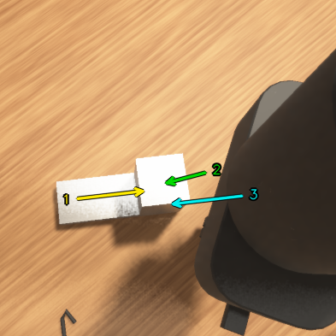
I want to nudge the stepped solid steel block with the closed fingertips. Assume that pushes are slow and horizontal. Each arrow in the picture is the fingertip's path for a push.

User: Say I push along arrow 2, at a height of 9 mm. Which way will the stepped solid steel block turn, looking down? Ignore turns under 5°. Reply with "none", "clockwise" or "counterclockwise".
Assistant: none
